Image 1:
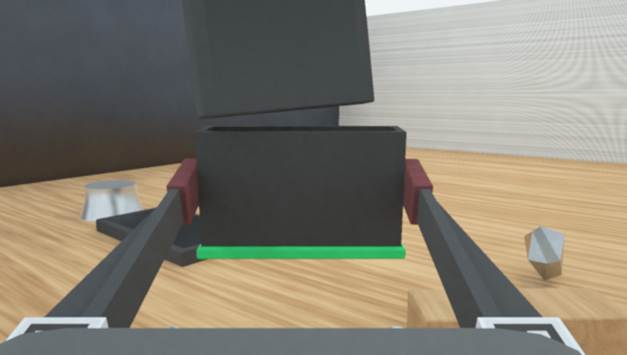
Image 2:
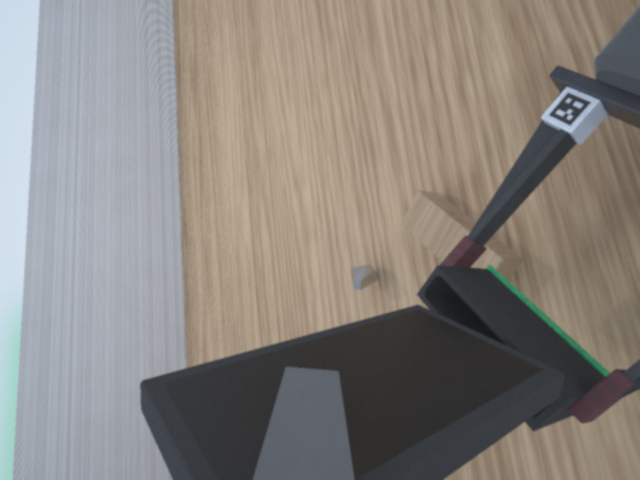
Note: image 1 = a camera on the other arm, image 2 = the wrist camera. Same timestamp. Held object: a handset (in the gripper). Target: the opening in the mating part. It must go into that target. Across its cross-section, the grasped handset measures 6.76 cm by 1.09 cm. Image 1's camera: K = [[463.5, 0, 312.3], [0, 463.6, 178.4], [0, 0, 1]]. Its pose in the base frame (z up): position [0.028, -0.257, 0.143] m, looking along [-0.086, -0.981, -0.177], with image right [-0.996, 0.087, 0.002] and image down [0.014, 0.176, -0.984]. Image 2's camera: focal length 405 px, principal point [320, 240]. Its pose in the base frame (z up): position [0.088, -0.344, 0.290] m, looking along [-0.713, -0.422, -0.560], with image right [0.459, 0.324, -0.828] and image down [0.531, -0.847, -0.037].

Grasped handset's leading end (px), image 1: [290, 110]
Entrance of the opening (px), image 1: [301, 128]
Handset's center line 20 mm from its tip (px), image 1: [284, 55]
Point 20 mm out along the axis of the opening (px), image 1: [300, 74]
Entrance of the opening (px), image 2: [479, 338]
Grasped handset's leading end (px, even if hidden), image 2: [478, 344]
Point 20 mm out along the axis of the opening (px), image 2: [451, 341]
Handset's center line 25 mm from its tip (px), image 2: [441, 360]
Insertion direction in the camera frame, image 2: [0.81, 0.08, 0.59]
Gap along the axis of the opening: 7.1 mm
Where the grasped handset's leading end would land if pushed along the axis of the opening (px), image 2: [487, 343]
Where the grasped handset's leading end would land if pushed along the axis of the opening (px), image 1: [290, 129]

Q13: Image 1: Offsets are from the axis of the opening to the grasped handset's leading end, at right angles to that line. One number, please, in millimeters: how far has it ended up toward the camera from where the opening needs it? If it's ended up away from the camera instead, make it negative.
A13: +1.1 mm

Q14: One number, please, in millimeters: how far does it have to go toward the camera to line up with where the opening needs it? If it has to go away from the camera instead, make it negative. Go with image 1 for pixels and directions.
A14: -1.1 mm

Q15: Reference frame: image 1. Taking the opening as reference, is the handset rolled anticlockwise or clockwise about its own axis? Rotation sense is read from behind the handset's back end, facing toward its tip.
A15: Anticlockwise

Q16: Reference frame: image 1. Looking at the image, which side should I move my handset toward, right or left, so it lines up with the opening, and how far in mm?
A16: Right, 4.0 mm

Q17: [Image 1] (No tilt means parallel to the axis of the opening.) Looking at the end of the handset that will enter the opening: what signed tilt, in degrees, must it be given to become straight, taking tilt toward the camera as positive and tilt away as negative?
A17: -7°

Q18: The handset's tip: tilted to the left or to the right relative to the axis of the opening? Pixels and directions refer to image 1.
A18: Right

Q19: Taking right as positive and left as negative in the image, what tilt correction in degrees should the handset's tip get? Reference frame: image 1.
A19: -6°

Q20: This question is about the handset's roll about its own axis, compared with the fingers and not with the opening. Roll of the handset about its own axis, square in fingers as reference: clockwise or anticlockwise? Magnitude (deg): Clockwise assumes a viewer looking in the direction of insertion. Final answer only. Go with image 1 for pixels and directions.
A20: 0 degrees
